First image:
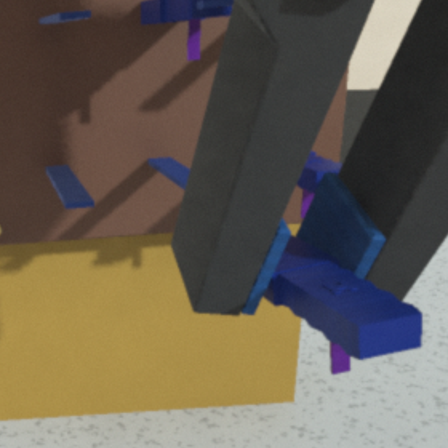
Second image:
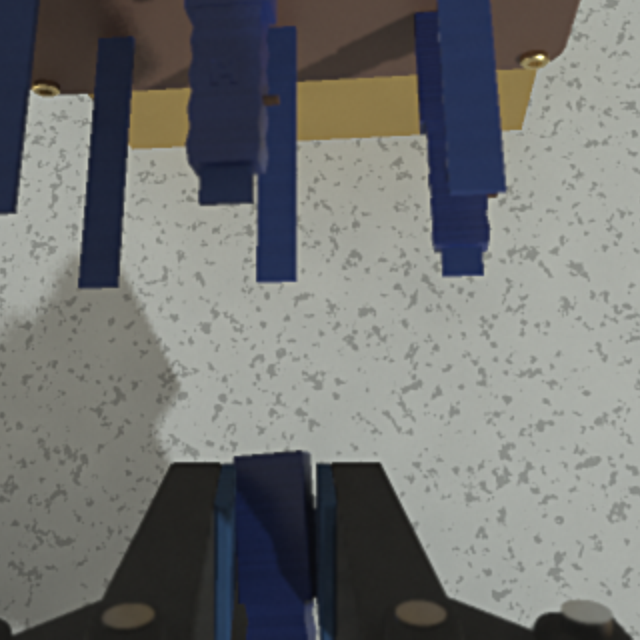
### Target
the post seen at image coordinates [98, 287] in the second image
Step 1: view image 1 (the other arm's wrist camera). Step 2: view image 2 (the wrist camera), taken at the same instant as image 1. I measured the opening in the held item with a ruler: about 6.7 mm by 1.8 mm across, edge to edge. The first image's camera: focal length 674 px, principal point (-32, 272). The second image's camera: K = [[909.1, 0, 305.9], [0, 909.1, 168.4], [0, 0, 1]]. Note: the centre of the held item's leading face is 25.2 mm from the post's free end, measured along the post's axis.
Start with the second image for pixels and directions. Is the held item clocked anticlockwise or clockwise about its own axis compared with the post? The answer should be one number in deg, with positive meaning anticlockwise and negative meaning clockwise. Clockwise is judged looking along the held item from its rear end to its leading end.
+7
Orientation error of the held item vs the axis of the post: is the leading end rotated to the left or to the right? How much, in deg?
4° left
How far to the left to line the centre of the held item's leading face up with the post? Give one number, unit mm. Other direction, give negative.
+27.5
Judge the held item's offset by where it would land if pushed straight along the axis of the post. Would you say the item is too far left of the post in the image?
No
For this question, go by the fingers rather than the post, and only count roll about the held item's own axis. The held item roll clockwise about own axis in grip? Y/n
No
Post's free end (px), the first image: (80, 205)
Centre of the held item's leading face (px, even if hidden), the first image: (249, 246)
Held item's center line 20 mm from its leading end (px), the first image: (307, 283)
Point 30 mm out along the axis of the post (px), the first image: (105, 244)
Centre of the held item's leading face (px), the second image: (271, 453)
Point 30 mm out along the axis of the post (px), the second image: (83, 488)
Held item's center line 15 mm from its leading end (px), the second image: (277, 563)
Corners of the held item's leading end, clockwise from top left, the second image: (231, 456), (301, 449), (311, 451), (243, 457)
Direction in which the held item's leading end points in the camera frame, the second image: [-0.07, -0.93, 0.35]
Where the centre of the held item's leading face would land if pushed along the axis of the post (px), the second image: (273, 287)
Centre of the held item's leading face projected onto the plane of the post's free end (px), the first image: (205, 213)
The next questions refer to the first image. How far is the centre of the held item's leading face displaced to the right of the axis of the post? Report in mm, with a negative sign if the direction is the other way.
+27.6
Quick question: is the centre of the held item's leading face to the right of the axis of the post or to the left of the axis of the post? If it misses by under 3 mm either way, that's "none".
Right
